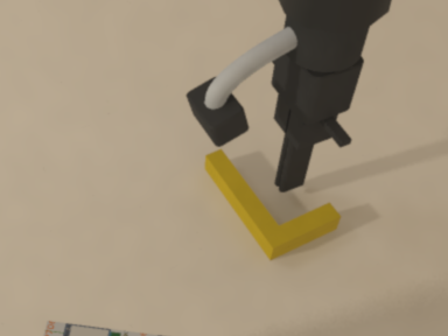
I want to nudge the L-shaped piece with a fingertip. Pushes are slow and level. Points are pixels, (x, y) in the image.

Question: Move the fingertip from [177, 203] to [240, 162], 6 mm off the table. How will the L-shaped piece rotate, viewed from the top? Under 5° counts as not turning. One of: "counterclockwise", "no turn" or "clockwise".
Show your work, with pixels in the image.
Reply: In the image, it goes mostly right.
The center of mass is at [264, 210].
The push's line passes above the center of mass.
Pushing right, above the center of mass, turns it clockwise.
Answer: clockwise
